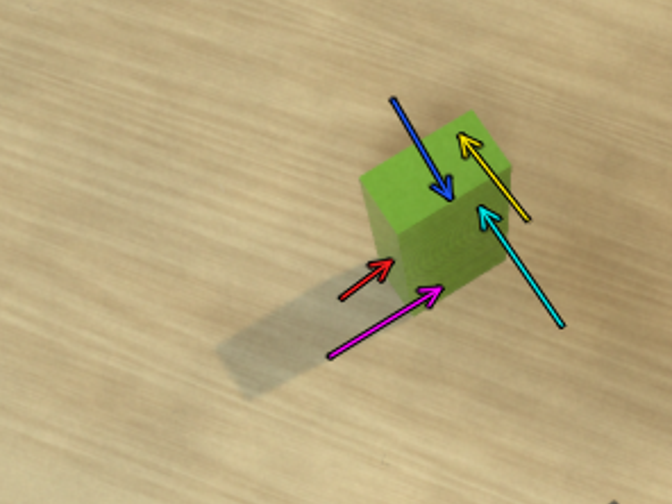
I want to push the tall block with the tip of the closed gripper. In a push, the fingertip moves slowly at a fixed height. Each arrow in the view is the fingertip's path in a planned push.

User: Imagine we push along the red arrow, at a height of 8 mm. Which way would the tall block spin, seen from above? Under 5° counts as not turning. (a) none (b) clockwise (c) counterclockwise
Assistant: b
